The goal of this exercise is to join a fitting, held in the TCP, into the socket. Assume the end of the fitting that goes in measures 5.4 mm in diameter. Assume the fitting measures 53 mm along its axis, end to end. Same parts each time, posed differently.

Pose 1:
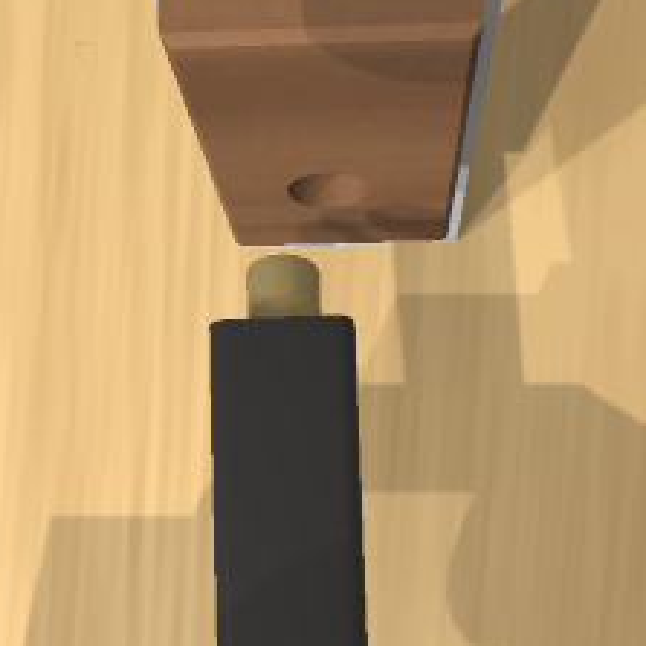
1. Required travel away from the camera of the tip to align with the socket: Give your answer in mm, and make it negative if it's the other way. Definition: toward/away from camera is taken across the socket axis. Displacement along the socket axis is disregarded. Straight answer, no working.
+0.1

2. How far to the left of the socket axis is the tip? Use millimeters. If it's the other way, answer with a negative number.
+3.5

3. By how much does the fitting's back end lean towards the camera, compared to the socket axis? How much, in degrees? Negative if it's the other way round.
+7
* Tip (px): (282, 271)

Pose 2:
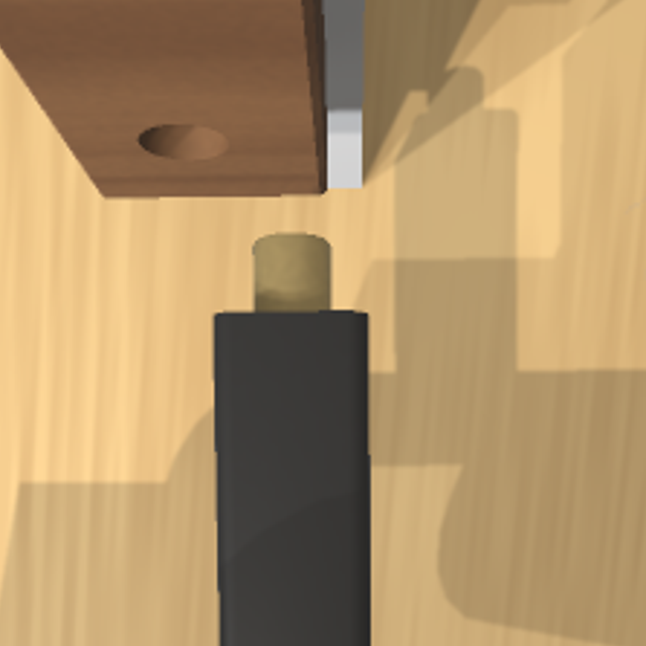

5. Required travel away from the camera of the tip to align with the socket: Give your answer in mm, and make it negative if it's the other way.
+1.2

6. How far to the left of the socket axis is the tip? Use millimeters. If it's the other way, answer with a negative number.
-7.2

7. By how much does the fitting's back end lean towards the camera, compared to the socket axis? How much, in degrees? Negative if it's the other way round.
0
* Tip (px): (292, 244)

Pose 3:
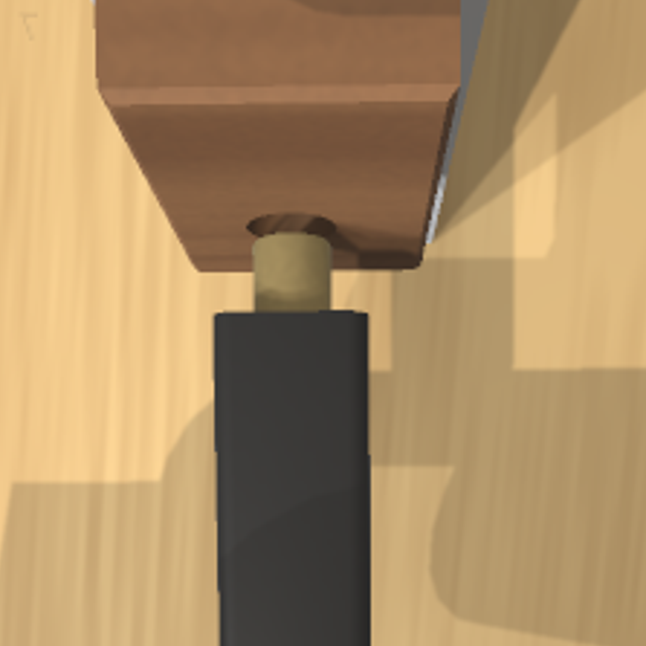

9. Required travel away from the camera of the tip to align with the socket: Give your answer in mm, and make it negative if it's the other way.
0.0

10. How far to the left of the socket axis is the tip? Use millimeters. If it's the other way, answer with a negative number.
0.0

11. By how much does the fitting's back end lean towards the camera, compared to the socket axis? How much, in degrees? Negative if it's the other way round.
0
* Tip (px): (292, 244)

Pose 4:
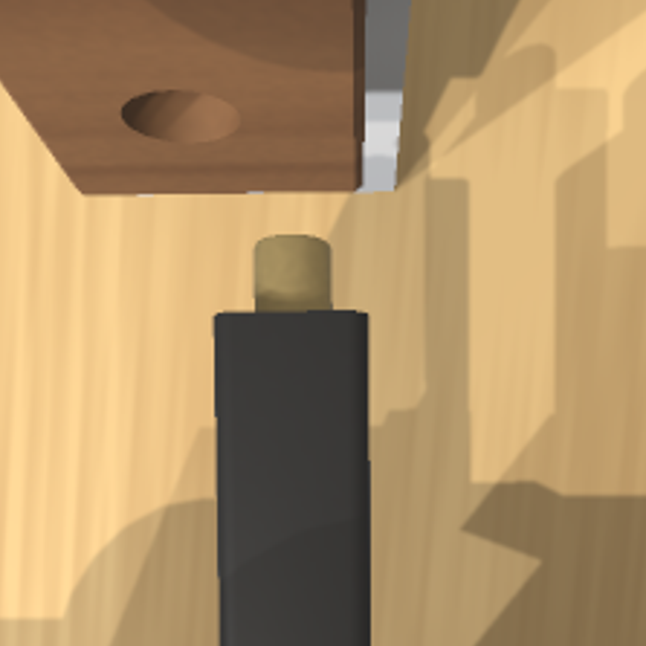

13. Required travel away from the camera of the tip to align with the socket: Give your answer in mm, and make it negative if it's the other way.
-17.2

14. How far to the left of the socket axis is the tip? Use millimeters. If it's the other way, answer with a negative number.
-6.4

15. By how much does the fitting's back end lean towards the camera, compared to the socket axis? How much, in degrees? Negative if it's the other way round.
0
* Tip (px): (292, 246)

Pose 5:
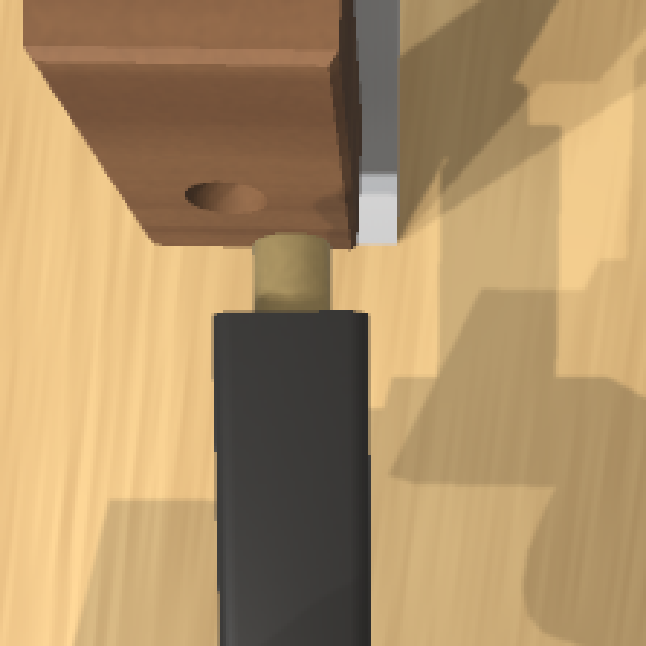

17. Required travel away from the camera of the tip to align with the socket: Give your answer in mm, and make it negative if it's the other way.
+8.1

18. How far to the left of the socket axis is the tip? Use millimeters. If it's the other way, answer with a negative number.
-4.8

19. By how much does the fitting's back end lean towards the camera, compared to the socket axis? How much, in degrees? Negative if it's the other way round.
-2
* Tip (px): (292, 244)

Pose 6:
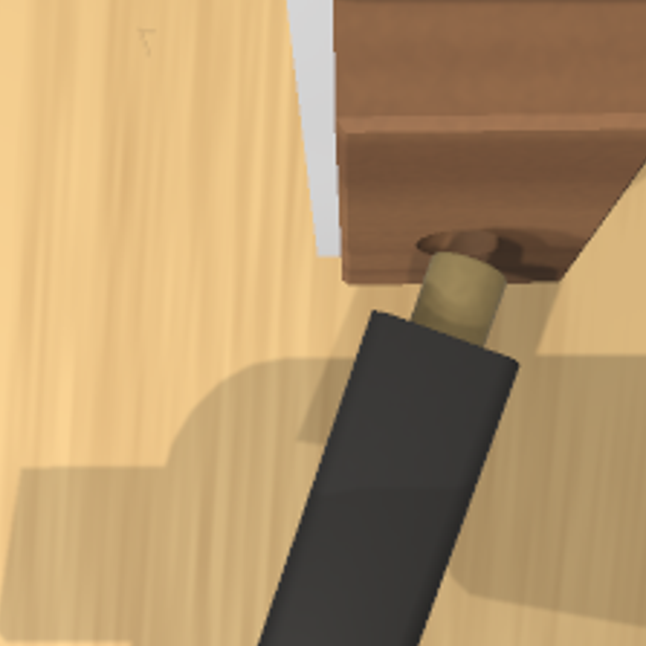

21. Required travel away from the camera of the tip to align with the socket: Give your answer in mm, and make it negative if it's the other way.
+3.5

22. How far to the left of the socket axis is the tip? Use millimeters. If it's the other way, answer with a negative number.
-0.7
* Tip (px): (470, 268)
